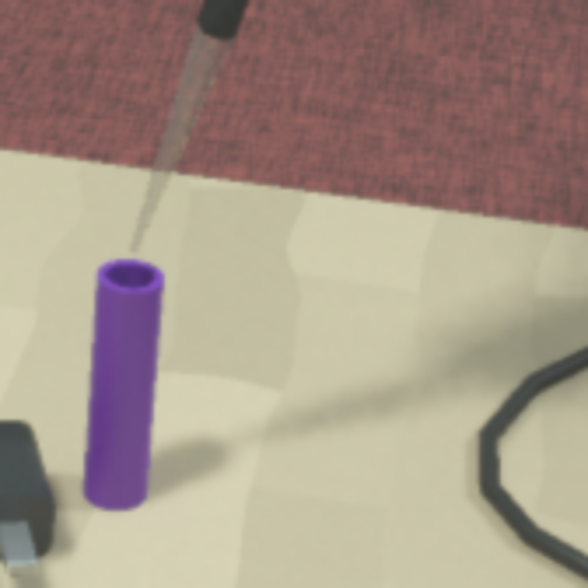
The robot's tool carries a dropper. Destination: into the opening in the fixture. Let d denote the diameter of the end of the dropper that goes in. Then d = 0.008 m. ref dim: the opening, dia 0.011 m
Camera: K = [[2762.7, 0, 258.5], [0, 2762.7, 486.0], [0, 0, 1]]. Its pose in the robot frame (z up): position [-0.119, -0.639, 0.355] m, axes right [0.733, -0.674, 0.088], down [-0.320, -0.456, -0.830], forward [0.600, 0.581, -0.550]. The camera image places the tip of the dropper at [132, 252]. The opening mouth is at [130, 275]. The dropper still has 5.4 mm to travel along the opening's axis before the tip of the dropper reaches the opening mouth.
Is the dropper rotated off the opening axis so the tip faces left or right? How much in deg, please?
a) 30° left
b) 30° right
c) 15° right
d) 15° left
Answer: d
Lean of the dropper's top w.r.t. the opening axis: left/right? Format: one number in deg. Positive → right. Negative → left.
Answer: 15
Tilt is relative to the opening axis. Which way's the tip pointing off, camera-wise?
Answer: Toward the camera.
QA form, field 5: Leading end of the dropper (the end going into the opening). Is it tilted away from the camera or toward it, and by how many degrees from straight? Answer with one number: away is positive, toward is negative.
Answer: -3°
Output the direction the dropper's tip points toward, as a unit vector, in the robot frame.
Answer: [-0.23, 0.13, -0.96]
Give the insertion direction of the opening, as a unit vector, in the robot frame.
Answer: [0.00, 0.00, -1.00]
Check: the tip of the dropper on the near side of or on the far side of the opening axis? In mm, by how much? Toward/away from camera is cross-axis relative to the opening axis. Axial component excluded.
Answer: far side, 0.9 mm
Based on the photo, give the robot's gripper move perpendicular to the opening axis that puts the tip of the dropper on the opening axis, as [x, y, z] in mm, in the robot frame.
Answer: [-0.6, -0.6, 0.0]
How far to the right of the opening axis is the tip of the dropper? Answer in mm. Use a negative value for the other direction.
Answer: 0.0
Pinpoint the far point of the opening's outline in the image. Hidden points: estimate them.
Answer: [131, 263]
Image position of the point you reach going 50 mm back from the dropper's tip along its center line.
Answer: [208, 48]
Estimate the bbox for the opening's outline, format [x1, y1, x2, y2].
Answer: [105, 263, 155, 288]
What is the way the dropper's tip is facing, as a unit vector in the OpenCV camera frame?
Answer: [-0.34, 0.81, 0.47]
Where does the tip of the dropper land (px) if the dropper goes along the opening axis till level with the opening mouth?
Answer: [130, 273]
